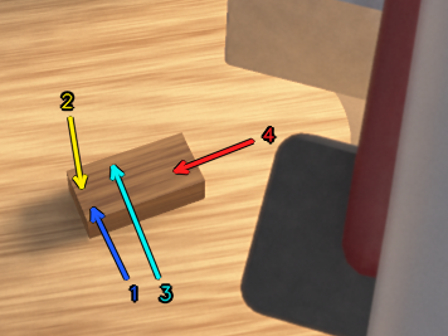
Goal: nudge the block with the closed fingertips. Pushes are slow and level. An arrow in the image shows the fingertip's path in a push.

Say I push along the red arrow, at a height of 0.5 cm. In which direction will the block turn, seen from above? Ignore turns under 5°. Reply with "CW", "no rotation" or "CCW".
no rotation
